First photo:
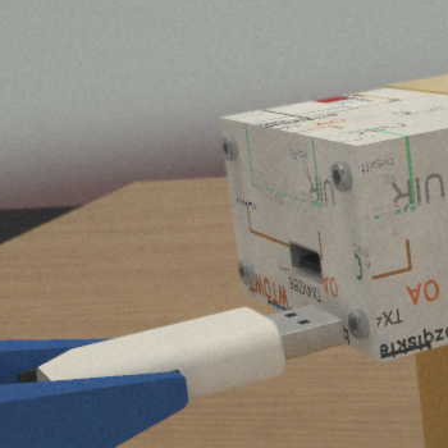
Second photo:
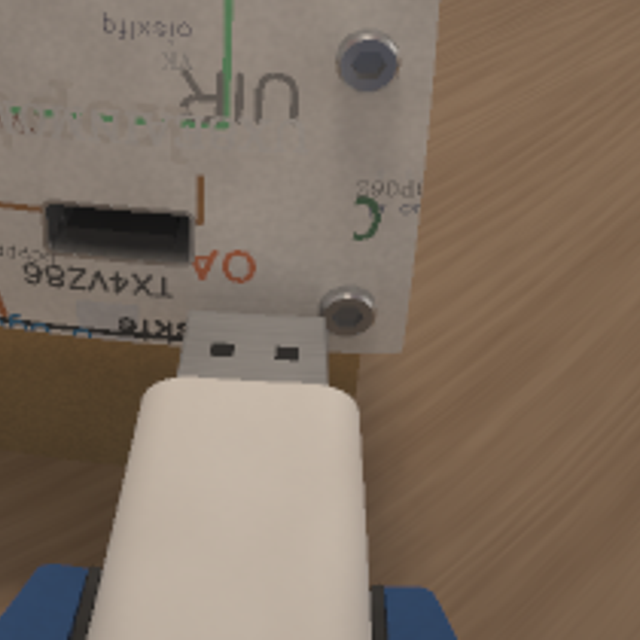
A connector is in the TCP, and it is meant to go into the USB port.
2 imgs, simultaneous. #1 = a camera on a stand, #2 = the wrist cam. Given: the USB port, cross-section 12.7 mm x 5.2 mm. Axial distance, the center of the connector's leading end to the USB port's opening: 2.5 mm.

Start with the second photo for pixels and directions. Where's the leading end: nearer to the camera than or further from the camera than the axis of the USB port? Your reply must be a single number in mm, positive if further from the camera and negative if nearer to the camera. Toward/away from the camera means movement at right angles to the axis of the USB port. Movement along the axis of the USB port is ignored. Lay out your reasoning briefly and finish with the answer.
The second photo: leading end at (256, 331), USB port at (117, 234)
The first photo: leading end at (329, 323), USB port at (305, 261)
Let g be the gap along the axis, d the offset away from the second photo's camera, and s the offset to the right in the second photo
s ≈ 13.4 mm
In the second photo it looks 5.2 mm out along the axis: 0.56 g + 0.82 d - 0.11 s = 5.2
In the first photo it looks -1.5 mm out along the axis: 0.92 g + 0.15 d - 0.35 s = -1.5
Solving: g = 2.4 mm, d = 6.5 mm
So: 6.5
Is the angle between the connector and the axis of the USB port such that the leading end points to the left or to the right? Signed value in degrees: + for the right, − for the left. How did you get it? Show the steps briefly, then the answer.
Leading end at (256, 331)
30 mm back along its center line: (234, 592)
If it were straight, that would be at (234, 592)
The difference has a component of 0.0 px to the left
At about 15.73 px/mm, that's 0.0 / 15.73 = 0.0 mm
Its tail end leans asin(0.0 / 30) = 0° that way
So: 0
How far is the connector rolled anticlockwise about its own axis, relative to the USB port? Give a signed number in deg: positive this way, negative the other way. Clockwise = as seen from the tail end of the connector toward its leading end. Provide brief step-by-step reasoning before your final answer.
Across its leading end, its midline runs from (187, 327) to (324, 334)
Matched to the USB port, that would run from (187, 328) to (324, 334)
So it's rolled about 1° clockwise
So: -1
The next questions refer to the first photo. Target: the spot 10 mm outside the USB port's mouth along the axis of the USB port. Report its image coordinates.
(254, 273)
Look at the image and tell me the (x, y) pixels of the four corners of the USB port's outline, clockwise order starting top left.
(289, 242), (319, 253), (322, 282), (293, 269)
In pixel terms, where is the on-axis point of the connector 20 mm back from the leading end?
(220, 351)
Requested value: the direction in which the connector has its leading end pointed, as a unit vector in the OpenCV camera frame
[0.89, -0.17, 0.43]
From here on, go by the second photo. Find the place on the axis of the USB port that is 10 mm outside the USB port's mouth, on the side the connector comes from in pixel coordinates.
(97, 298)
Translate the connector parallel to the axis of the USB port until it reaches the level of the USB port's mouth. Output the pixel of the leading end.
(257, 315)
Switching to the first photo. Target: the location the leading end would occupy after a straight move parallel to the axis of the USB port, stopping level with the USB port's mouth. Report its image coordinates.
(342, 320)
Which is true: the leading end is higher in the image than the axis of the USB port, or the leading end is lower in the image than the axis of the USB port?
lower
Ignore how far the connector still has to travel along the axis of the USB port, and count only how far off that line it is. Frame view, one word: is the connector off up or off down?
down
